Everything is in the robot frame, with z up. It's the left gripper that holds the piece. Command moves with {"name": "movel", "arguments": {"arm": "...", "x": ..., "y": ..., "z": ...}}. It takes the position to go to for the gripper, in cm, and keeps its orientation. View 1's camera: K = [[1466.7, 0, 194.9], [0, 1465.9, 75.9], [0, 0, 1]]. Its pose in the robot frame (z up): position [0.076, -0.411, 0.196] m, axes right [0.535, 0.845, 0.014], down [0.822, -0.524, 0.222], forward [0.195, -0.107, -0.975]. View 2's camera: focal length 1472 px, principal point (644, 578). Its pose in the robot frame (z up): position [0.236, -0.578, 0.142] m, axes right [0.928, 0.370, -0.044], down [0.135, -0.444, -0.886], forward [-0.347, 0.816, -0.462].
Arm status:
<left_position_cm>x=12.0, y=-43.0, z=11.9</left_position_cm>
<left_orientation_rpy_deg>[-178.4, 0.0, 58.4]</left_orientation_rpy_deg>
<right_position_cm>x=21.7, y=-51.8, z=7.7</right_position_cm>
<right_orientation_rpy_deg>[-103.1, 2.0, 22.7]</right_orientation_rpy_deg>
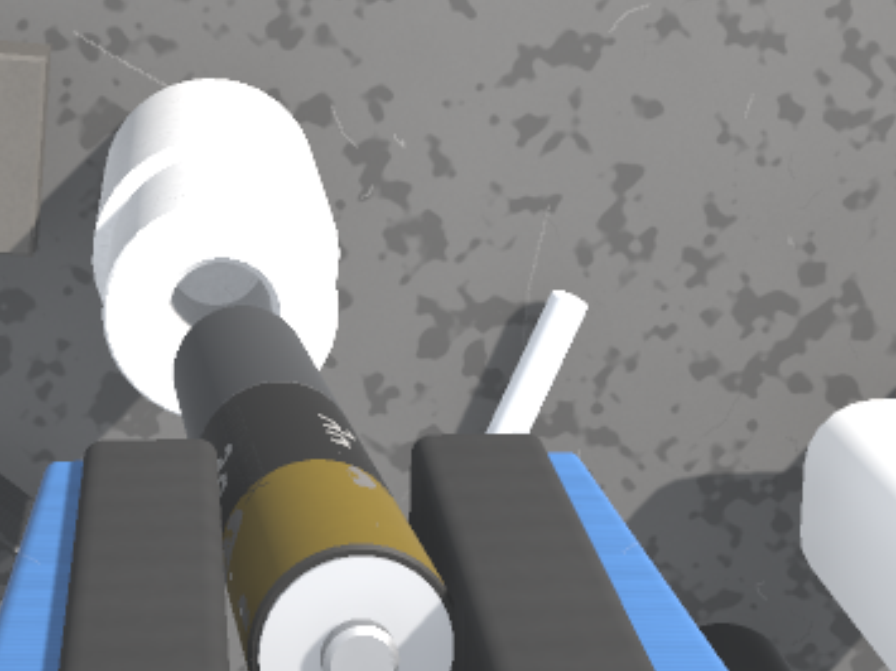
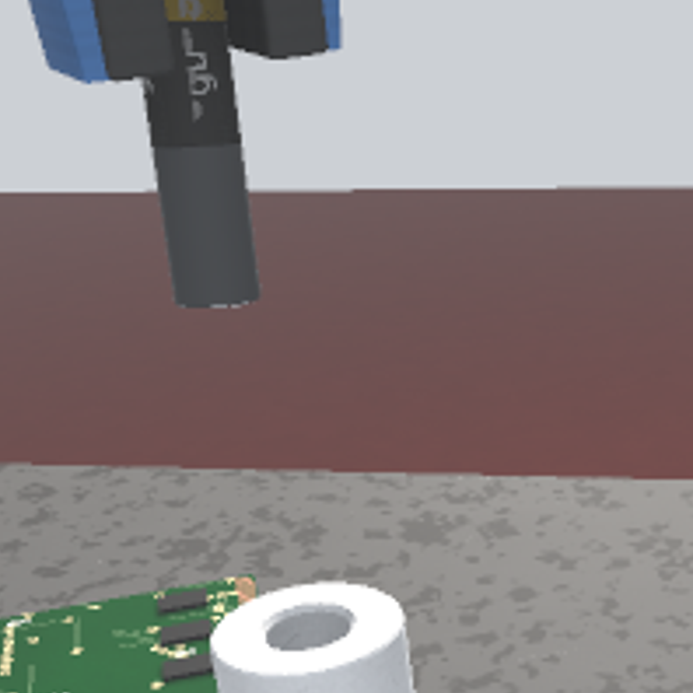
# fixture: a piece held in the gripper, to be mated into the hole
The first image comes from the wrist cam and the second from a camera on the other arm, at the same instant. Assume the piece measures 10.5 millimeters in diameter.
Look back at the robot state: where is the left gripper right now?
x=12.0, y=-43.0, z=11.9

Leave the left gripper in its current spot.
{"name": "movel", "arguments": {"arm": "left", "x": 12.0, "y": -43.0, "z": 11.9}}

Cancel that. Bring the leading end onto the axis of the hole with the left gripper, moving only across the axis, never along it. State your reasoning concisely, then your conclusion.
Now at x=12.0, y=-43.0, z=11.9
Move by x=1.0, y=-0.7, z=0.0
x: 12.0 + 1.0 = 13.0
y: -43.0 - 0.7 = -43.7
z: 11.9 + 0.0 = 11.9
Answer: {"name": "movel", "arguments": {"arm": "left", "x": 13.0, "y": -43.7, "z": 11.9}}
